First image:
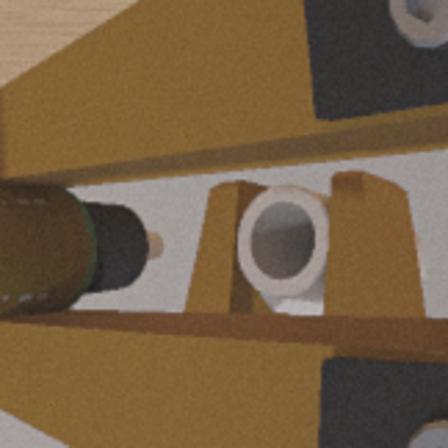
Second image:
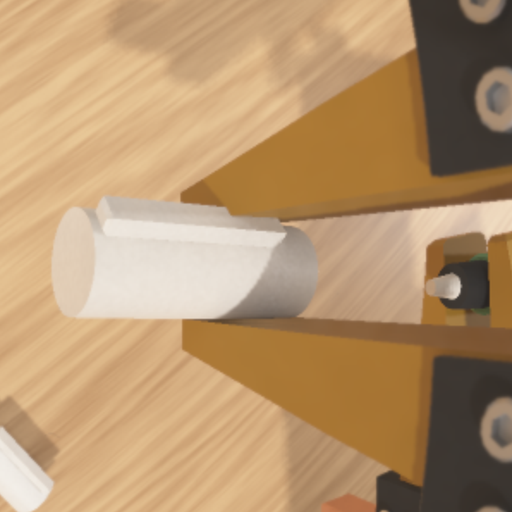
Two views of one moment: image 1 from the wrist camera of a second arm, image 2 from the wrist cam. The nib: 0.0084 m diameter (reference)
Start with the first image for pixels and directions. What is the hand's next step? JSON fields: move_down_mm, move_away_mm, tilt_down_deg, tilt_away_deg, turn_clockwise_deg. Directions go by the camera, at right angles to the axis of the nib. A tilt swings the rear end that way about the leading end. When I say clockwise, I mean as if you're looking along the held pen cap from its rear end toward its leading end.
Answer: {"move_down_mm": 0.0, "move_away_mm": -3.1, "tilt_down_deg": -7, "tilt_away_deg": -3, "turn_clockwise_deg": 0}
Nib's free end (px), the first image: (153, 245)
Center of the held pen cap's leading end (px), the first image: (282, 240)
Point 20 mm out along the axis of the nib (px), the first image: (262, 241)
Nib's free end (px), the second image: (430, 287)
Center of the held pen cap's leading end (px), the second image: (288, 272)
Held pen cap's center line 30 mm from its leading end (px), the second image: (96, 263)
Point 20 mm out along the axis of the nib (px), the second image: (340, 292)
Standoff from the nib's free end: 30 mm
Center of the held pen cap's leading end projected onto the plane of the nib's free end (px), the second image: (430, 267)
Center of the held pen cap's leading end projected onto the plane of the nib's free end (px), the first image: (127, 246)
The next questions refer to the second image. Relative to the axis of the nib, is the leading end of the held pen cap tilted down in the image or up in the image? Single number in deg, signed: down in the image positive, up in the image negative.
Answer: +2.9
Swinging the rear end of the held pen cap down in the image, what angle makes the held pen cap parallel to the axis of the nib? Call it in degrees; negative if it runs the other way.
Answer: +2.9
